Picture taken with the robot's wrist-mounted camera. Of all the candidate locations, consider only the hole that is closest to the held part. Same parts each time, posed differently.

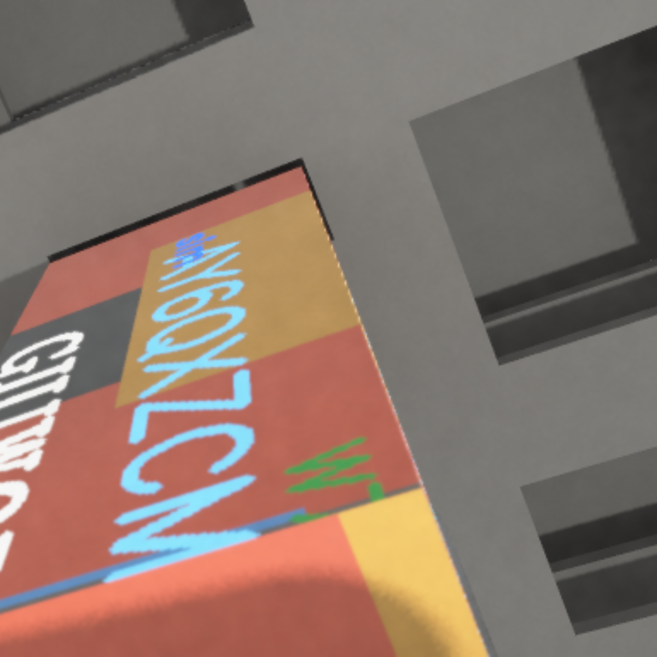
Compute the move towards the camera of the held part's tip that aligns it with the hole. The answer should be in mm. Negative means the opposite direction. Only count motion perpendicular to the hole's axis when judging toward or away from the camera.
0.1
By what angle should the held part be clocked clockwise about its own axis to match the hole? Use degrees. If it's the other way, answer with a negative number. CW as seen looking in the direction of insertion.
0
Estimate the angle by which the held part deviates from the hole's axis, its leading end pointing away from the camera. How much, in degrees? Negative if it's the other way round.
0
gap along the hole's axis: 2.3 mm

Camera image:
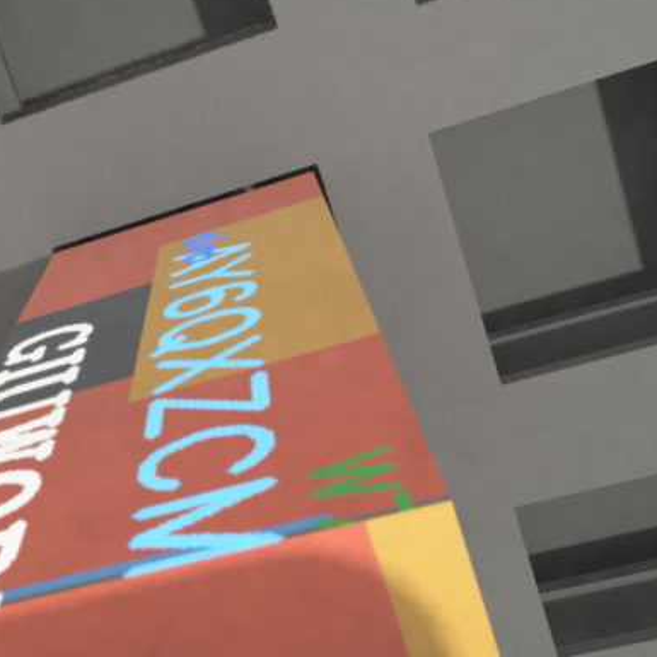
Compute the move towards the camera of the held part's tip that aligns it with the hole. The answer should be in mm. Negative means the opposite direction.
0.3
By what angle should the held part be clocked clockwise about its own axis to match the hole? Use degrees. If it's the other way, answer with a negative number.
0
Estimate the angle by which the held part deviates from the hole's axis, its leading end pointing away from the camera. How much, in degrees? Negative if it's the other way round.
0
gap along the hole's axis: 0.2 mm

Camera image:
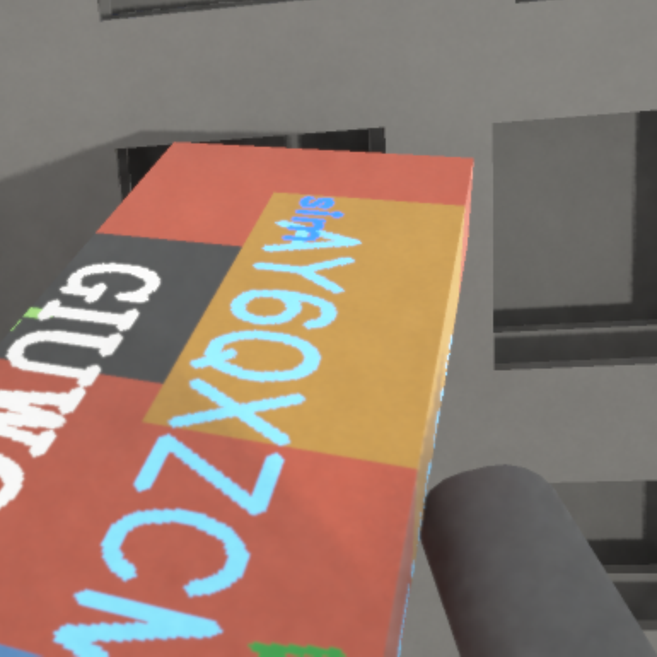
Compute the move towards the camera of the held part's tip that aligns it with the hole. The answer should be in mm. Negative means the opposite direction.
-1.0
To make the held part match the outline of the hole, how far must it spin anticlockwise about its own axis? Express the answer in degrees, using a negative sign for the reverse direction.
3
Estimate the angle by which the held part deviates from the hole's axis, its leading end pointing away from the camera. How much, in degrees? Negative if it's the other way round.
-8
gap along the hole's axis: 14.7 mm

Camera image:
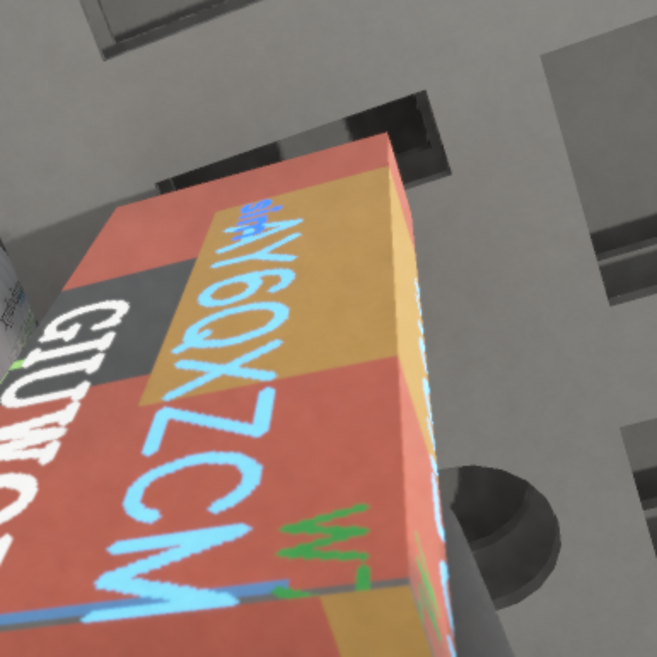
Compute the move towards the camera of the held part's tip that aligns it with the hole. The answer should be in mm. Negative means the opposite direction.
1.3
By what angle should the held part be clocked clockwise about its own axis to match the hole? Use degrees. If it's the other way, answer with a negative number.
-1
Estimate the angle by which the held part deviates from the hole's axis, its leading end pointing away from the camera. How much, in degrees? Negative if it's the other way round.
-1
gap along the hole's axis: 6.8 mm

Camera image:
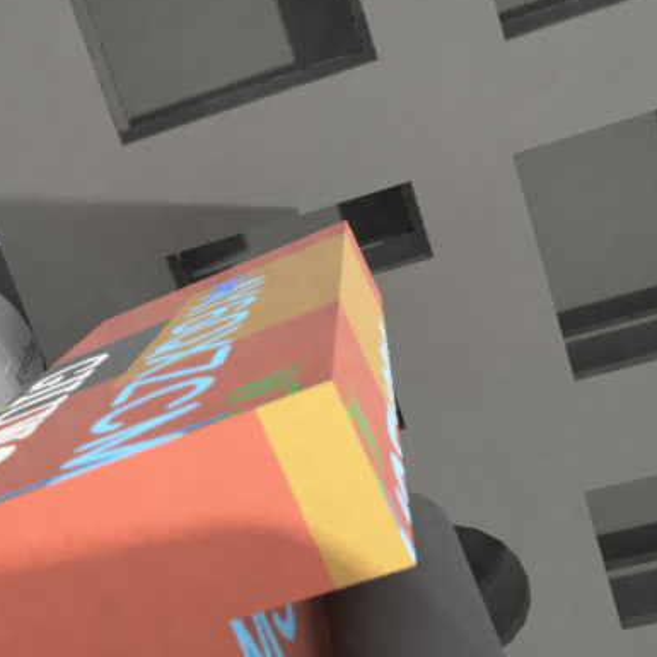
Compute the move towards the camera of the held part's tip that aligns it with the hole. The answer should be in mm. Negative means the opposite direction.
0.9
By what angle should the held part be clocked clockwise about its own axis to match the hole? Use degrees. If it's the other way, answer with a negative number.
7
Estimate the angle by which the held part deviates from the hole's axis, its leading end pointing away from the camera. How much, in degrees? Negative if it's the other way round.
10
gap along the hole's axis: 17.8 mm

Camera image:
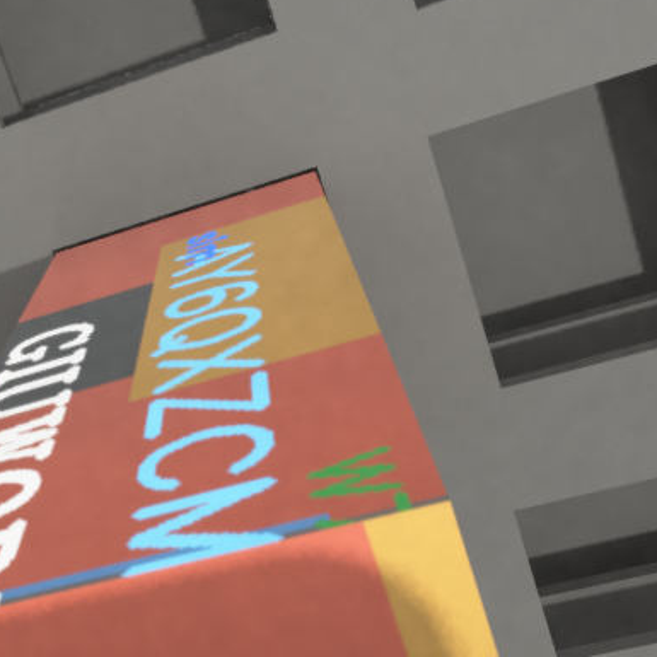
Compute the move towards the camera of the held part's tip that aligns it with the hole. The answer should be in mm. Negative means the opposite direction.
-0.1
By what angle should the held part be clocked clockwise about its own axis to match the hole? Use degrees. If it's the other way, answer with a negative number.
0
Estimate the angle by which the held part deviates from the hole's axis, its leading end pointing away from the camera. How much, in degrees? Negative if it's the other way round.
0
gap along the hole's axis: 0.2 mm
